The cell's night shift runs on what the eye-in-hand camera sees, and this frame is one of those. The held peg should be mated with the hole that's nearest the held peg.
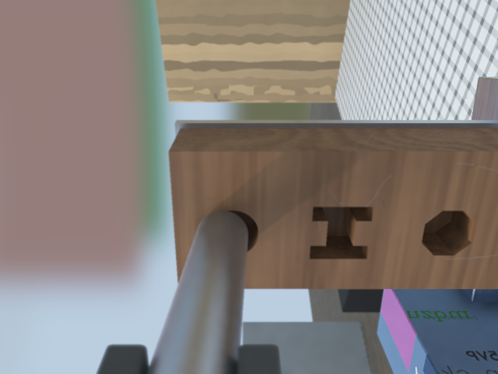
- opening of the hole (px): (232, 233)
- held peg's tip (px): (222, 234)
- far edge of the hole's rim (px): (231, 255)
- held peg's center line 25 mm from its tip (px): (215, 270)
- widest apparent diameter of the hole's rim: 51 px
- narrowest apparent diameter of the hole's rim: 45 px
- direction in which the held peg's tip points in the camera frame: [0.04, -0.32, 0.95]
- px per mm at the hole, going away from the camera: 2.5
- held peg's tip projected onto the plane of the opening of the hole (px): (222, 231)
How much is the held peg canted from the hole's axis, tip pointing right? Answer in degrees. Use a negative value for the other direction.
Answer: 2.7
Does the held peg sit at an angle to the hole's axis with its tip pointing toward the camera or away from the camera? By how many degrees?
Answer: 4.4° away
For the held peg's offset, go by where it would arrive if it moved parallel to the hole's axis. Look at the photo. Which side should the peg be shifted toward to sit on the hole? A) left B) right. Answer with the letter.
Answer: B
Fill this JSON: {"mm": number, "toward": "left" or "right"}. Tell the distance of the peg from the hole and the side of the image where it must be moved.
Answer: {"mm": 3.6, "toward": "right"}
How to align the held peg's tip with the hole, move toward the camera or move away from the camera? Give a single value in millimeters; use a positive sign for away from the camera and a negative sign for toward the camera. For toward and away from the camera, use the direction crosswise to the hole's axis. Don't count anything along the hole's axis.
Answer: 0.5
